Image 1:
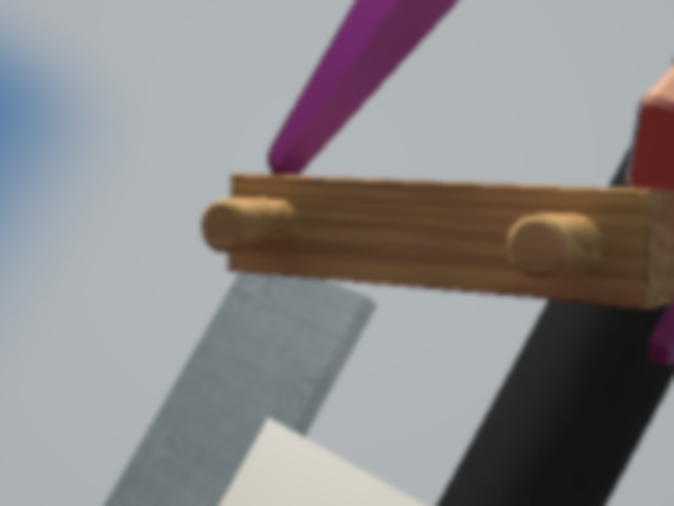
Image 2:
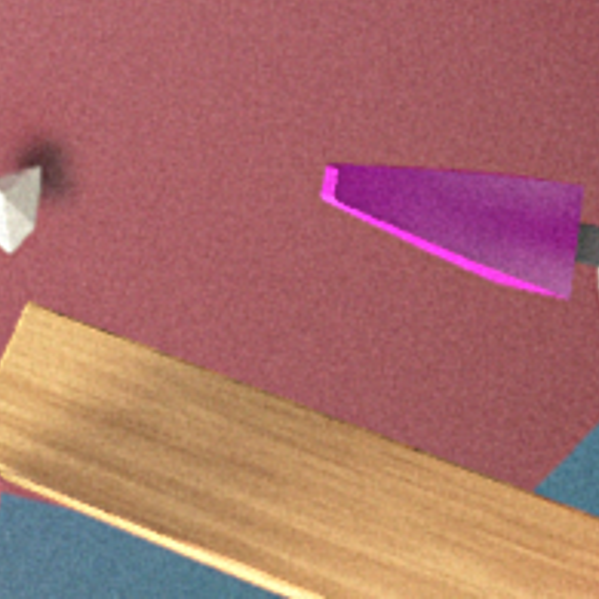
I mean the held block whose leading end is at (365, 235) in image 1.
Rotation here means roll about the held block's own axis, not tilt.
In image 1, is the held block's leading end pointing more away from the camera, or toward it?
toward
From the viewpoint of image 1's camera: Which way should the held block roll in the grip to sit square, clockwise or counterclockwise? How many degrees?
clockwise, 19.5°
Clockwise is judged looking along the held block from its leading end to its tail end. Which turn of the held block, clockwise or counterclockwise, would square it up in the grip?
clockwise
